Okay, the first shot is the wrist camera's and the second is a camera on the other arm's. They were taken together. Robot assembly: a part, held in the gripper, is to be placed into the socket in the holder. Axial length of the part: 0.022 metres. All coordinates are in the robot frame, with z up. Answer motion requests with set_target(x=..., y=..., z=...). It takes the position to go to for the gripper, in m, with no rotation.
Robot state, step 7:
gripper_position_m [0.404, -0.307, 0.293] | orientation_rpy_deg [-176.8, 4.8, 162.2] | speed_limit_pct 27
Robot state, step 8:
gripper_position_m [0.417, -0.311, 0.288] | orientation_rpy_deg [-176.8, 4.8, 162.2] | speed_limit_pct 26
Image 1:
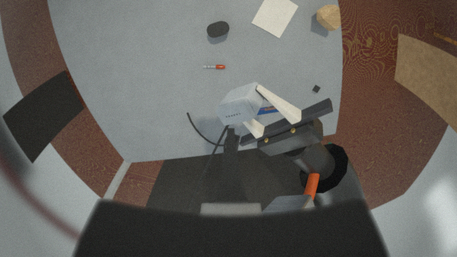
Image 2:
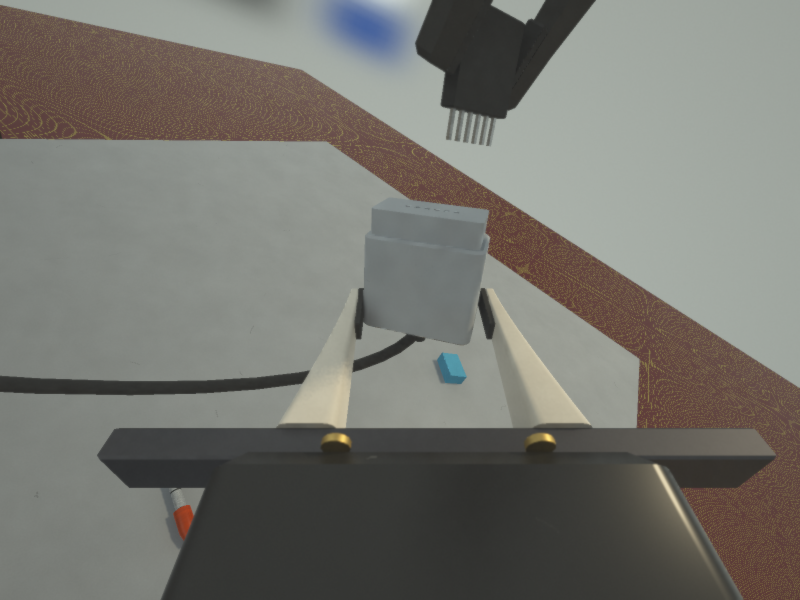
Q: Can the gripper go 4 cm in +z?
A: set_target(x=0.417, y=-0.311, z=0.328)
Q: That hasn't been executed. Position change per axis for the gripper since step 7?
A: [0.013, -0.004, -0.005]
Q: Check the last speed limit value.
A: 26%
